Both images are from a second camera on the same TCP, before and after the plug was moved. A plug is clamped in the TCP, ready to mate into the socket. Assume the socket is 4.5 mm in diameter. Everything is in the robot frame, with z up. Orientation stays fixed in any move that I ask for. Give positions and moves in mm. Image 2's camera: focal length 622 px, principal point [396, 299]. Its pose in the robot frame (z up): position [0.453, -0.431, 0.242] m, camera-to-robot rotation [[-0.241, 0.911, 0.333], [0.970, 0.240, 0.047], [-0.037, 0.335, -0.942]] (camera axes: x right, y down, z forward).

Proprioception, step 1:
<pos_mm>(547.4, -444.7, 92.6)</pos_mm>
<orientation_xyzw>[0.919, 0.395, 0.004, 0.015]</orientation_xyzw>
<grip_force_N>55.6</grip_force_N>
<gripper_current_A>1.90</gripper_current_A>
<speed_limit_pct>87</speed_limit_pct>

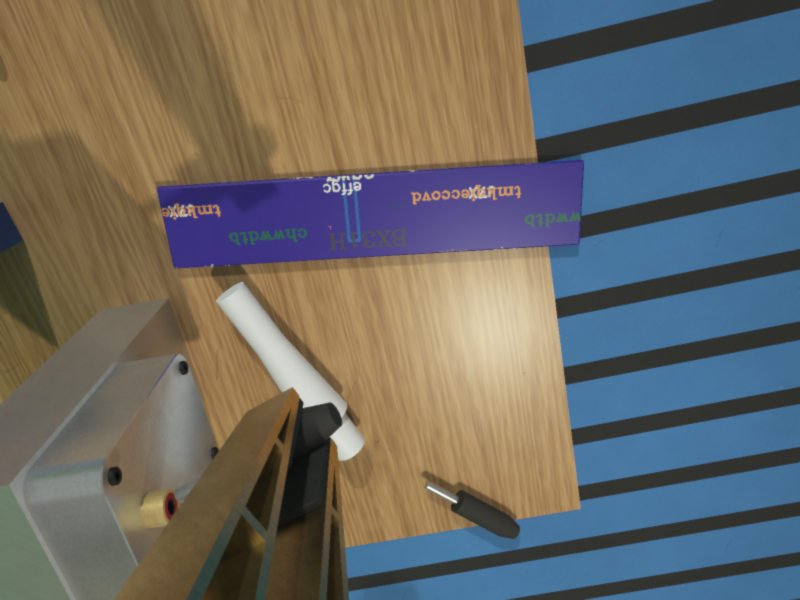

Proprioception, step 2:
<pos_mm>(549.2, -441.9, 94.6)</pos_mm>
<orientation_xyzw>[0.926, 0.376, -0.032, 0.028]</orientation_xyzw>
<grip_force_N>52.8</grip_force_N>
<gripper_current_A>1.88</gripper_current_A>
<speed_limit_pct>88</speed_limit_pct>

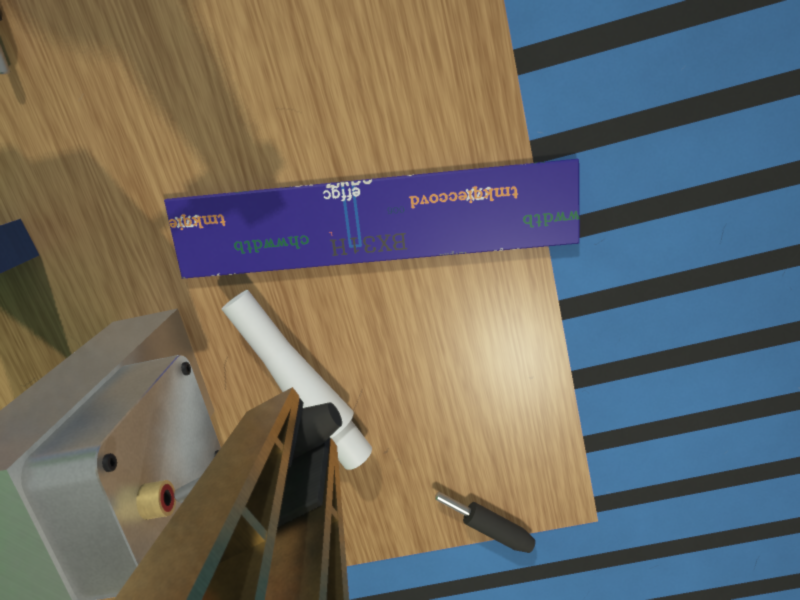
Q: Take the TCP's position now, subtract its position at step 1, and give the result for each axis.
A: (1.8, 2.8, 2.0)
